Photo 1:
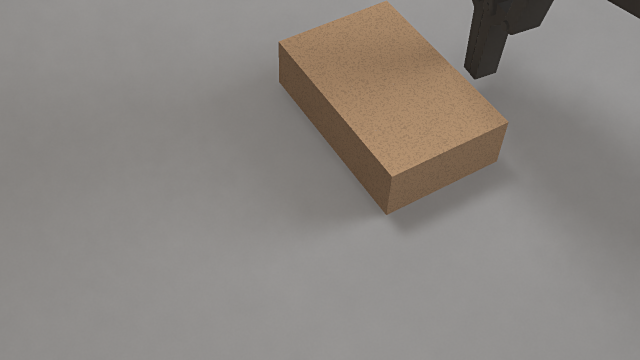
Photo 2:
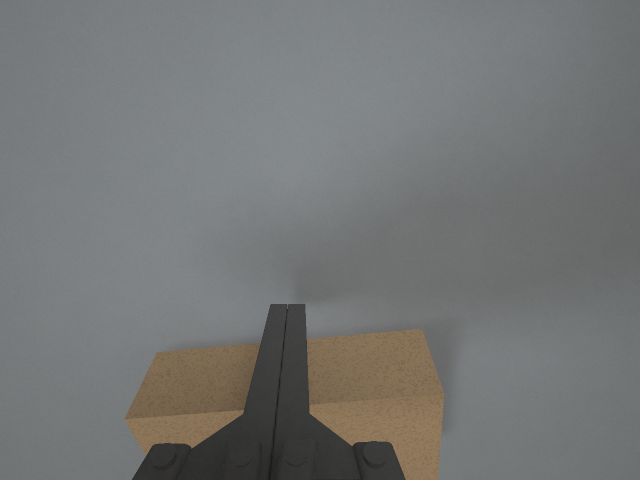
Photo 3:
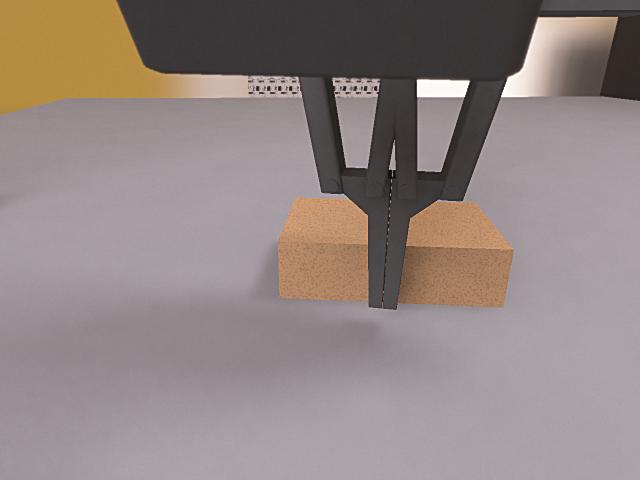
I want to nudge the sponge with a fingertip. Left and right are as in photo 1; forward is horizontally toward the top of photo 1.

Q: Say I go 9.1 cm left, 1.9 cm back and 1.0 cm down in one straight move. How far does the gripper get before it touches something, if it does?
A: About 1.6 cm
